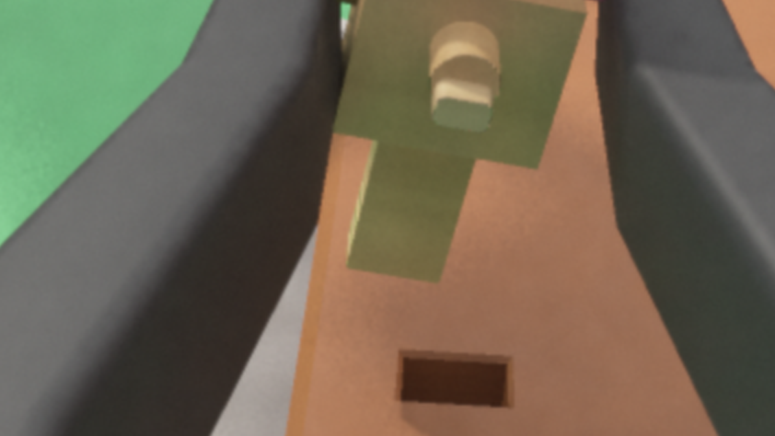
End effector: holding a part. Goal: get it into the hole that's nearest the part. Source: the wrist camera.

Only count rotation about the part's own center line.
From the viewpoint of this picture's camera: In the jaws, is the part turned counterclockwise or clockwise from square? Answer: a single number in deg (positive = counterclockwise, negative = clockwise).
1.7
